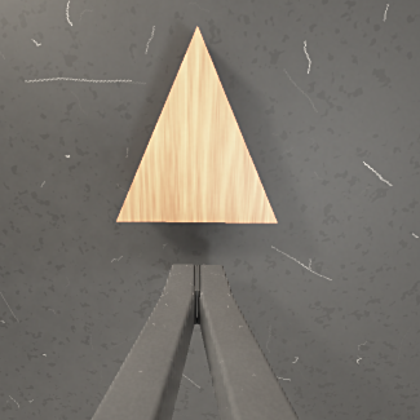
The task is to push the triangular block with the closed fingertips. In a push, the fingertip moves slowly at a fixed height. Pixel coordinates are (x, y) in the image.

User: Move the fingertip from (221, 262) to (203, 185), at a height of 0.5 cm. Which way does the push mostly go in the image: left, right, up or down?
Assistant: up

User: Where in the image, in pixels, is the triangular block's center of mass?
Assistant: (196, 158)

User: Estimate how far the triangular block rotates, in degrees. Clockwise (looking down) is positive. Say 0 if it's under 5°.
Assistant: 0
